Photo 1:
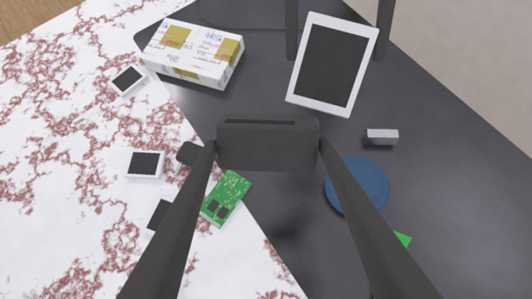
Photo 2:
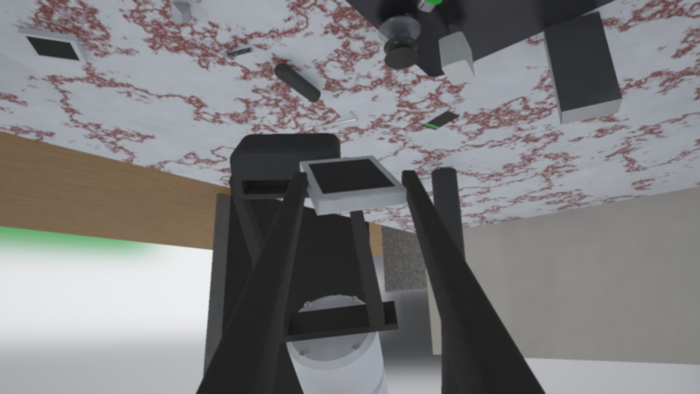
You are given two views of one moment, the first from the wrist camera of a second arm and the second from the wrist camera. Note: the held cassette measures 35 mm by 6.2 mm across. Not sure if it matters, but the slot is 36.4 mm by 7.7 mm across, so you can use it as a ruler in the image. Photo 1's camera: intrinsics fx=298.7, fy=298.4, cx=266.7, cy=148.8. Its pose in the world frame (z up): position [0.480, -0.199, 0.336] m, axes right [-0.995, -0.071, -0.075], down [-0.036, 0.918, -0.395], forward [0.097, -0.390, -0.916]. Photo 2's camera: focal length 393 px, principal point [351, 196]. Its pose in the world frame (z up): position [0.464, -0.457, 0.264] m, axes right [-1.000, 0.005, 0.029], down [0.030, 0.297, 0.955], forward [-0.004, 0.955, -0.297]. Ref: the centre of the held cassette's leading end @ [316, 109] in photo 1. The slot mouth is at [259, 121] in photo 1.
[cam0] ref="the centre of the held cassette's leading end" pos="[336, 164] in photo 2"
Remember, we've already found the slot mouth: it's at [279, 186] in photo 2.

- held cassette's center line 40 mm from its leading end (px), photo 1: [339, 32]
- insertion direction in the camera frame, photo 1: [0.00, 0.93, 0.36]
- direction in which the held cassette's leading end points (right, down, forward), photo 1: [-0.24, 0.91, 0.32]
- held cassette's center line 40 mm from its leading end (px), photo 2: [359, 197]
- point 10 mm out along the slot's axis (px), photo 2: [276, 195]
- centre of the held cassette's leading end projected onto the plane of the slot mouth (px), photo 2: [336, 160]
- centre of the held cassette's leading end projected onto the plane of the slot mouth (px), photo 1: [315, 116]
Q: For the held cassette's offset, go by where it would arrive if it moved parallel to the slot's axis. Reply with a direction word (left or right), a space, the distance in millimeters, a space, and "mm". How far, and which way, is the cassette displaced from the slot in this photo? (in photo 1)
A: right 29.8 mm
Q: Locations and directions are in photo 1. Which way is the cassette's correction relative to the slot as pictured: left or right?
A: Left
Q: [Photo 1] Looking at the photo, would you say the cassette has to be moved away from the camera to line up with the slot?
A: No
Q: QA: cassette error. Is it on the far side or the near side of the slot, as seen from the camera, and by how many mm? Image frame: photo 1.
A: Far side, 12.0 mm
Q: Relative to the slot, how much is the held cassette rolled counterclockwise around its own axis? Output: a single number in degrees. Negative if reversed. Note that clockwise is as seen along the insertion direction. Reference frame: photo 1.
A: -0.8
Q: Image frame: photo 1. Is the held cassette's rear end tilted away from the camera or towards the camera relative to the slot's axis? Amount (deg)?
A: away, 2.4°
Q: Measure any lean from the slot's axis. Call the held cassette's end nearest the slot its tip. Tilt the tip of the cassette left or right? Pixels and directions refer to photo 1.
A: Right
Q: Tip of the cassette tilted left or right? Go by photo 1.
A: Left
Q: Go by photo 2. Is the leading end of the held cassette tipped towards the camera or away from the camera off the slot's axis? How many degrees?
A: away, 6.4°
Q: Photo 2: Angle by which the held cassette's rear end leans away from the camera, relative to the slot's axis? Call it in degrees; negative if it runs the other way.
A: -6.4
